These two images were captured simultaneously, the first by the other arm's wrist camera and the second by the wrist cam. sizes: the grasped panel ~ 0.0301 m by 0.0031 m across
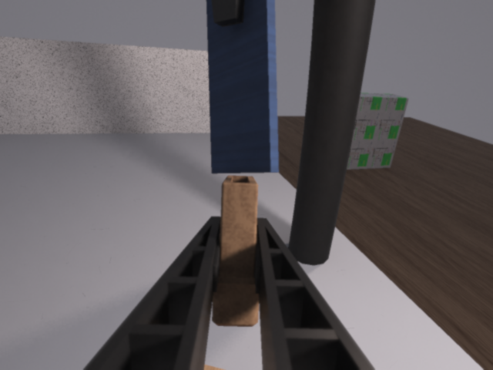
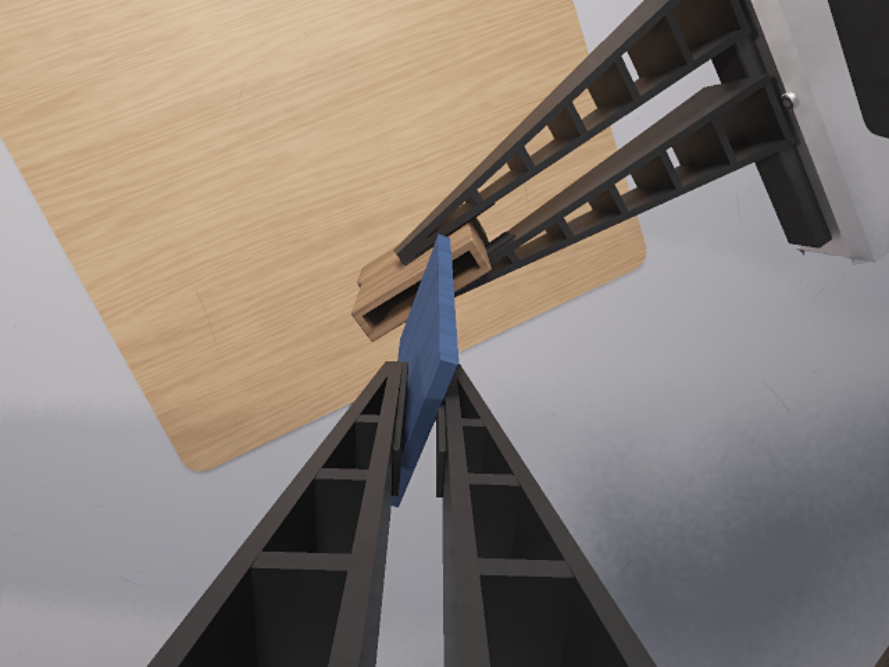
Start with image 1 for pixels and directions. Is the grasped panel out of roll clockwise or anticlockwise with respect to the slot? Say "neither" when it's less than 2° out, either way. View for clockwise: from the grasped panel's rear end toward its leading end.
Anticlockwise
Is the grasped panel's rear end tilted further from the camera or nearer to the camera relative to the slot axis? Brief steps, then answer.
If it were straight, the grasped panel would be seen about 87° from end-on
It's seen about 90° from end-on
Its rear end leans 90 - 87 = 3° further from the camera, so its leading end points nearer to the camera
Answer: Further
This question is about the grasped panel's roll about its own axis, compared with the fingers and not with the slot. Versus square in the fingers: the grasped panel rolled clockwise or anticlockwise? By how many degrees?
Clockwise, 17°
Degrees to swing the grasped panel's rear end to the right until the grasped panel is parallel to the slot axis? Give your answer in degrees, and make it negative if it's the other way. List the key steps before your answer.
Leading end at [241, 173]
30 mm back along its center line: [239, 77]
If it were straight, that would be at [245, 76]
The difference has a component of 6.1 px to the left
At about 3.22 px/mm, that's 6.1 / 3.22 = 1.9 mm
Its rear end leans asin(1.9 / 30) = 4° that way, so its leading end points to the right
Answer: 4
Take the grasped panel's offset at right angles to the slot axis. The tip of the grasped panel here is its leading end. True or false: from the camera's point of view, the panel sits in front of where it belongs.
True
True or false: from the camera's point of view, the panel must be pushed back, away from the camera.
True
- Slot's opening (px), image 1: [240, 178]
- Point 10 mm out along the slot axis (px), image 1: [241, 147]
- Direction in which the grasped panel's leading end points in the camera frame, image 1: [0.03, 1.00, 0.04]
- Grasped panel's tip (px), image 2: [424, 290]
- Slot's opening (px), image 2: [420, 292]
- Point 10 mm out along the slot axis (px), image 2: [419, 305]
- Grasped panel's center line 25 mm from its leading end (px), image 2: [422, 335]
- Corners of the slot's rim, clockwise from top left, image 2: [361, 315], [469, 250], [480, 267], [373, 332]
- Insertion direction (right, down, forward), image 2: [-0.01, -0.38, 0.93]
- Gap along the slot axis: 1.9 mm
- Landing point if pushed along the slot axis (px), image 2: [424, 288]
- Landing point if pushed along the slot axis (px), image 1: [241, 179]
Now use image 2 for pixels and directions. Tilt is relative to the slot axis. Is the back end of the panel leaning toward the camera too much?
No
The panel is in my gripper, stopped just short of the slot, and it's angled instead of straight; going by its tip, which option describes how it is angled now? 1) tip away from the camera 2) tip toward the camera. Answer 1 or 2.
2
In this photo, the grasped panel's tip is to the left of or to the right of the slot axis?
Right
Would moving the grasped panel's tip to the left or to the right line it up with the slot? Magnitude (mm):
Left, 0.9 mm
